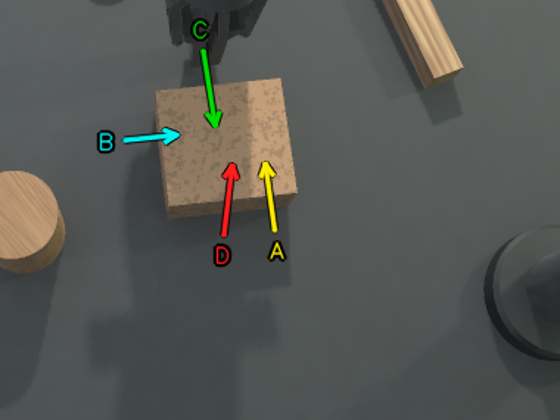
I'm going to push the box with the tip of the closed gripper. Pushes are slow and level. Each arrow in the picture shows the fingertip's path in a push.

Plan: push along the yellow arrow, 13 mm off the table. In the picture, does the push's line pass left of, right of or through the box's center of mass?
Right of it

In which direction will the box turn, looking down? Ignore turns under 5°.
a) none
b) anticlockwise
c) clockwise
b
